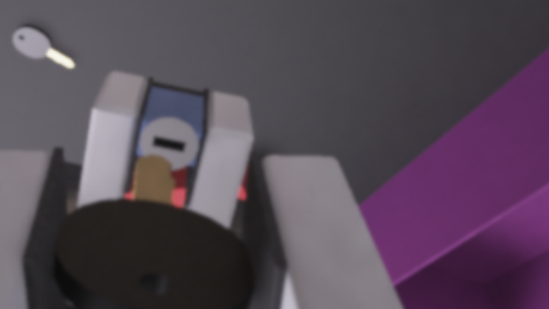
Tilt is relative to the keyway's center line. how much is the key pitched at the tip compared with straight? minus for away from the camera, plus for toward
-6.2°

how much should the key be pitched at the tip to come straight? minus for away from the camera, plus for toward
+6.2°

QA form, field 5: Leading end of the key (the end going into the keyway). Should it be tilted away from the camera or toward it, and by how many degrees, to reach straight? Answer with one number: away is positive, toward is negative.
-6.2°

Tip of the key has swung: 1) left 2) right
1

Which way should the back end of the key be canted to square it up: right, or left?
It should be canted left.

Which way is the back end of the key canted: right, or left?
It's canted right.

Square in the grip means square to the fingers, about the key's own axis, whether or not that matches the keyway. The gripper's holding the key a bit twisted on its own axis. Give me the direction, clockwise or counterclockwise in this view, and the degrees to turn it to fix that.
Counterclockwise, 9.1°

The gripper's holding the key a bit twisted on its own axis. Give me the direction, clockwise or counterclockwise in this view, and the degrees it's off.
Clockwise, 9.1°

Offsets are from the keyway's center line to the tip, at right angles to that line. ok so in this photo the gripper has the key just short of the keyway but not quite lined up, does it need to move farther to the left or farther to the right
farther to the right

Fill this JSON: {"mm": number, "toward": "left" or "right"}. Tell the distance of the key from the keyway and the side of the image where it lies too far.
{"mm": 2, "toward": "left"}

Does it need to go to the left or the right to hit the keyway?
right

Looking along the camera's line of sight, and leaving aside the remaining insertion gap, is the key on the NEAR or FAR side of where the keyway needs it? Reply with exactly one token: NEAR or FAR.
NEAR

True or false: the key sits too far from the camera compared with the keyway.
False

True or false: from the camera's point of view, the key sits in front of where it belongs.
True
